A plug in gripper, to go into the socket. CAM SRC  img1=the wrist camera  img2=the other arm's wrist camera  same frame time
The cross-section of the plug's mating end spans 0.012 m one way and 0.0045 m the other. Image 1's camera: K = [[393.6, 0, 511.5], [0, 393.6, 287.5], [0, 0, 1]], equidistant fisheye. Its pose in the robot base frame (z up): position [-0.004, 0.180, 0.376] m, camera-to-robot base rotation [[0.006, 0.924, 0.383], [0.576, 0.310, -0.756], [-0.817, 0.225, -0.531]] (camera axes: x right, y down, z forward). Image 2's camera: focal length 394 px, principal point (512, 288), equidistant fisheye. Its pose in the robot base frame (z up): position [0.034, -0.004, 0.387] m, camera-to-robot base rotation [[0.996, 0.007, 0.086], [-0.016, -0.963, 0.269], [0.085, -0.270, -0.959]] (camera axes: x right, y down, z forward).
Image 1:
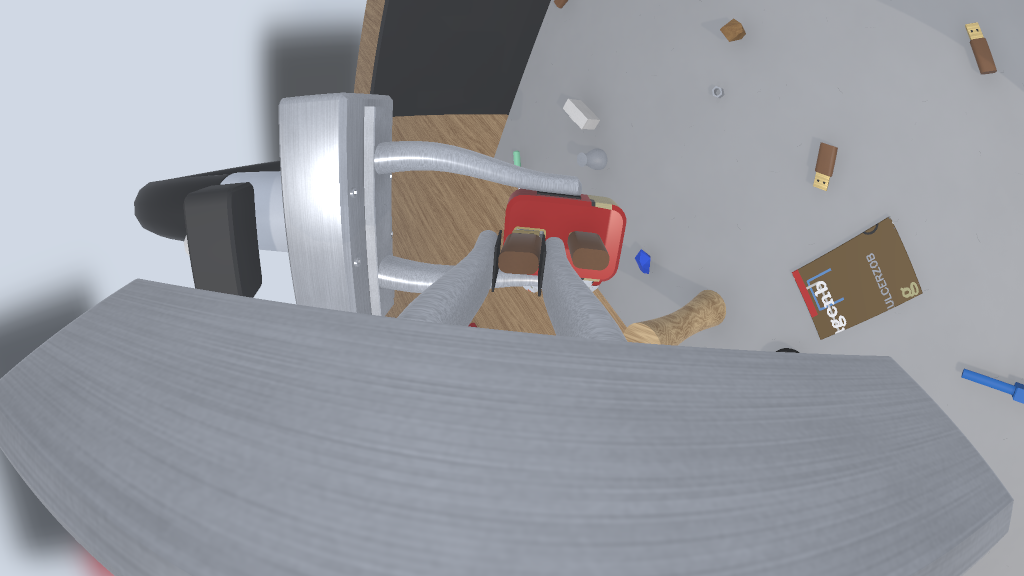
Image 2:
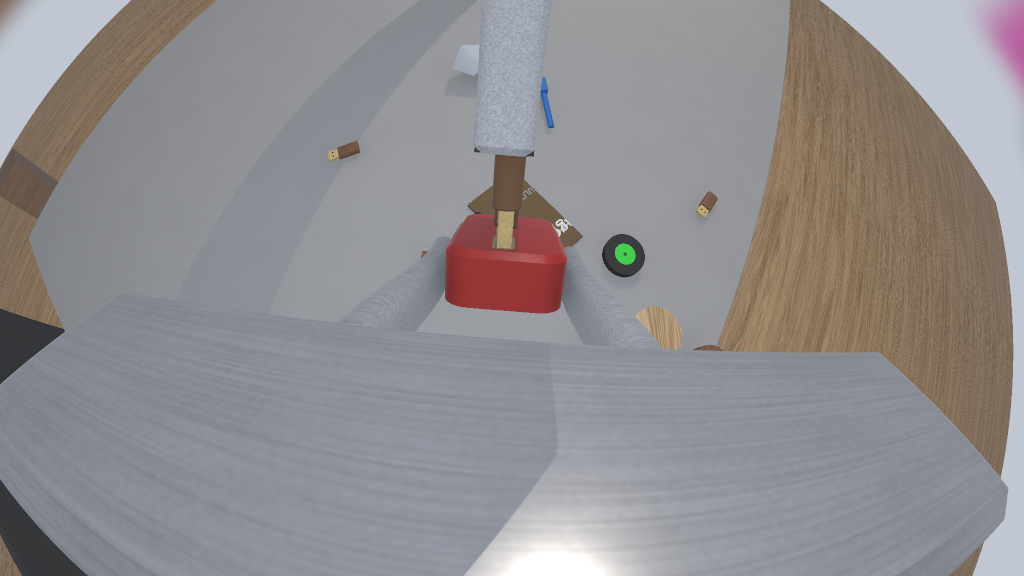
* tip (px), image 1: (526, 235)

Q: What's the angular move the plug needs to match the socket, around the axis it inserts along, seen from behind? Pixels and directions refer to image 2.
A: 3.5 degrees clockwise

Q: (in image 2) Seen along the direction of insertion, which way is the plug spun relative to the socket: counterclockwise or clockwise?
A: It's spun counterclockwise.
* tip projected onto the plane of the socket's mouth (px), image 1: (526, 234)
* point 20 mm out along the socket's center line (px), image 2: (508, 180)
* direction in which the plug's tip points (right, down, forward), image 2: [-0.08, 0.90, 0.44]

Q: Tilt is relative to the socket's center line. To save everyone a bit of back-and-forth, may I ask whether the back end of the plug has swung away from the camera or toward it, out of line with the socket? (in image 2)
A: Toward

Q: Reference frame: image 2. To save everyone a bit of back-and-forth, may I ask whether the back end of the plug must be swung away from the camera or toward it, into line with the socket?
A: Away
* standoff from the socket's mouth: 0.5 mm
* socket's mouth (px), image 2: (503, 242)
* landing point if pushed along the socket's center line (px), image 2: (503, 243)

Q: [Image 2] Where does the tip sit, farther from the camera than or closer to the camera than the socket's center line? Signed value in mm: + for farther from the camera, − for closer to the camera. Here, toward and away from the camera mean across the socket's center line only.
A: -1.5

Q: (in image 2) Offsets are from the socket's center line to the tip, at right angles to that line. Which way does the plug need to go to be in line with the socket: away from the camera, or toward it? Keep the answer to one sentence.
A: It needs to go away from the camera.
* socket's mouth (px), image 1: (529, 235)
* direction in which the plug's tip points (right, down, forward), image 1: [0.12, -0.41, 0.90]
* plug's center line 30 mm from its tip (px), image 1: (519, 257)
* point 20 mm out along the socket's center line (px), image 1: (529, 249)
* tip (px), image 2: (503, 242)

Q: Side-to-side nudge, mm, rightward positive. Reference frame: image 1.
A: 1.5 mm

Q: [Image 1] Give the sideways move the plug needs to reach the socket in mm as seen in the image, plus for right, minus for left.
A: +1.5 mm
